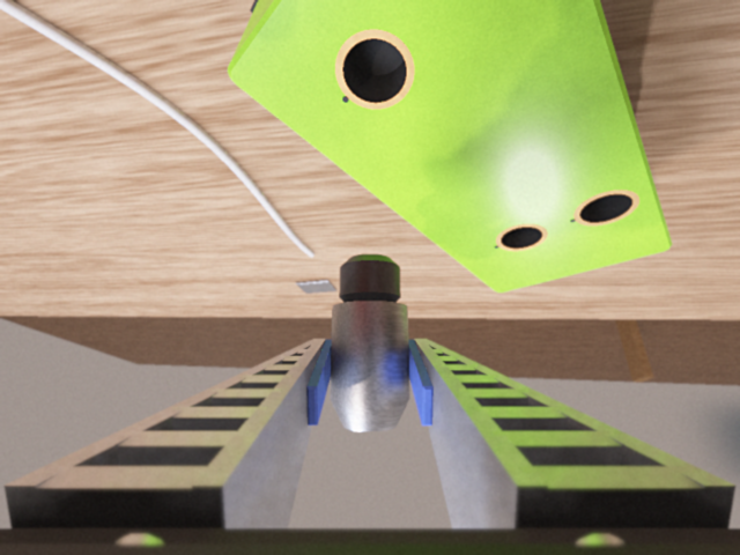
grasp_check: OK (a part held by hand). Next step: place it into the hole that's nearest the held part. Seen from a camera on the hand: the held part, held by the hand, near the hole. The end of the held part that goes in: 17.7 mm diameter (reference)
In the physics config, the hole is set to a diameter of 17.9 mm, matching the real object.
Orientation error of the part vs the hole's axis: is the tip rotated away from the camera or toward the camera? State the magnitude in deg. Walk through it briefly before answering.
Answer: If it were straight, the part would be seen about 59° from end-on
It's seen about 74° from end-on
Its rear end leans 74 - 59 = 15° away from the camera, so its tip points toward the camera
=> toward, 15°
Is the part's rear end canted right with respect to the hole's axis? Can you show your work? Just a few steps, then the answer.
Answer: Tip at [370, 259]
30 mm back along its center line: [370, 365]
If it were straight, that would be at [361, 361]
The difference has a component of 10.0 px right
At about 3.79 px/mm, that's 10.0 / 3.79 = 2.6 mm
Its rear end leans asin(2.6 / 30) = 5° that way, so its tip points left
=> yes
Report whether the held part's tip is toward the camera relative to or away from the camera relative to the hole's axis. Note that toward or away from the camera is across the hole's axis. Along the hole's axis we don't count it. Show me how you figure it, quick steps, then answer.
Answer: Tip at [370, 259], hole at [374, 73]
Gap along the axis ≈ 42.4 mm
Pushed straight in, it lands at [378, 156]
Its miss has a component of 81.5 px away from the camera
Scale that way ≈ 2.79 px/mm
Offset = 81.5 / 2.79 = 29.2 mm
=> away
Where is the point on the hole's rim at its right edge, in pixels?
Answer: [406, 76]
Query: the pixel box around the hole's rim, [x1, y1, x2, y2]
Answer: [342, 38, 407, 103]
